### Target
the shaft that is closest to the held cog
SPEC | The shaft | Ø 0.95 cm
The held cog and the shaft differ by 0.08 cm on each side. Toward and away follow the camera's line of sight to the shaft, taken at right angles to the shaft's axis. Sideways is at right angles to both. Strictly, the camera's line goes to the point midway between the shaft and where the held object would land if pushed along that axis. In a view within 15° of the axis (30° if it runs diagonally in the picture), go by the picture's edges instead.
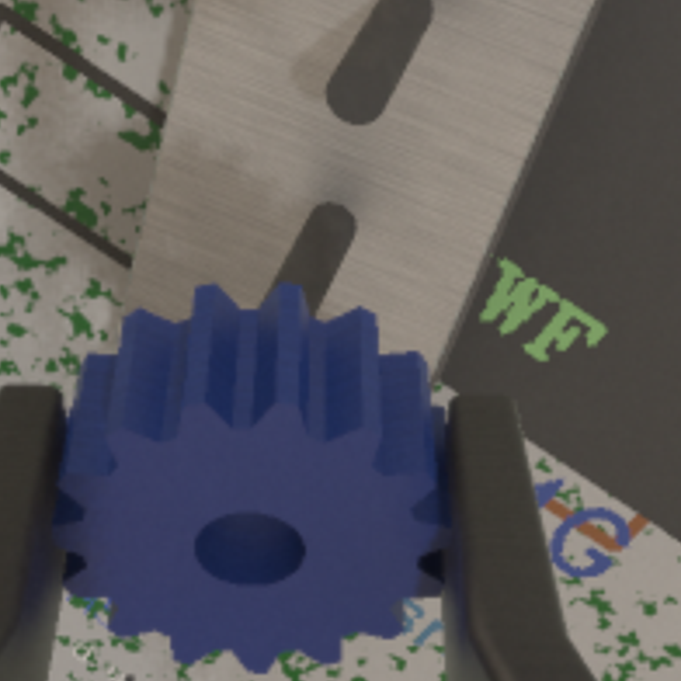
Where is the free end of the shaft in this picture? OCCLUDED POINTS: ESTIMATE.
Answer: [356, 96]
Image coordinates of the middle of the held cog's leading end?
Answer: [256, 428]
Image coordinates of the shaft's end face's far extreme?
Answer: [343, 121]
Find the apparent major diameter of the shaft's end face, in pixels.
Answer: 63 px
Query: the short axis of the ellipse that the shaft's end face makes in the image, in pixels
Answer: 57 px
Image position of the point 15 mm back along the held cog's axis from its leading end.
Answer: [250, 532]
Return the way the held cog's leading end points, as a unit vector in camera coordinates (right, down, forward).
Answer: [0.04, -0.69, 0.72]
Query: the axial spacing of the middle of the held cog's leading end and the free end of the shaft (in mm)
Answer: 81.3 mm
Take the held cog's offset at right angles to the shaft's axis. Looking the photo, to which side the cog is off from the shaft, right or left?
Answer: Right
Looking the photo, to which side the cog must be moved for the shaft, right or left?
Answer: Left
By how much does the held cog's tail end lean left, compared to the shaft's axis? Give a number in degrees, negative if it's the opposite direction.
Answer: -15.9
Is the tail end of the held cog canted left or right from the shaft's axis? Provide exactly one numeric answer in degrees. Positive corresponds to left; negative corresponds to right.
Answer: -15.9
